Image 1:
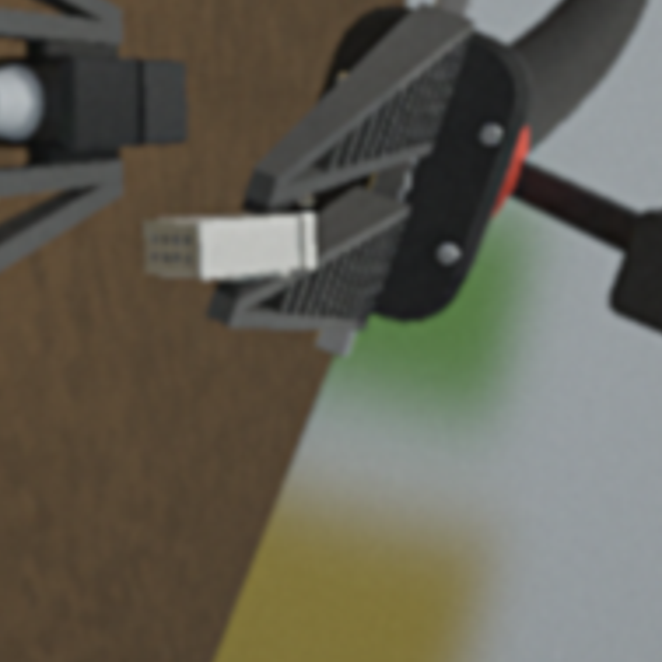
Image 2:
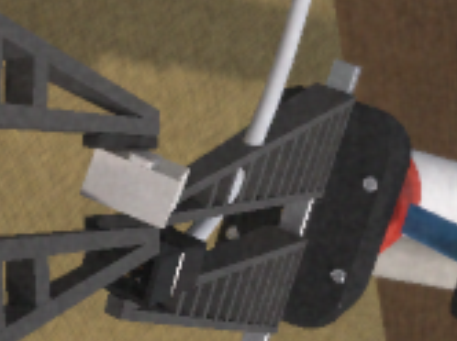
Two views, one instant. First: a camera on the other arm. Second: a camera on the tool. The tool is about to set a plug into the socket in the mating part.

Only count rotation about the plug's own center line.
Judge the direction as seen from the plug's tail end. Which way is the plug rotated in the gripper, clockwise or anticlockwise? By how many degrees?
22° clockwise

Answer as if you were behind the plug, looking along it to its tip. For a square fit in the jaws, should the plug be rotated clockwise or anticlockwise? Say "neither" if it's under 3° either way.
Anticlockwise

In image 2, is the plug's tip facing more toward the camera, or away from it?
Away

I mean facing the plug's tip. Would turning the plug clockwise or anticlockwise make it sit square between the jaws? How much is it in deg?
22° clockwise

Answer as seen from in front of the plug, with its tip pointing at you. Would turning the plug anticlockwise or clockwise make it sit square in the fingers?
Clockwise
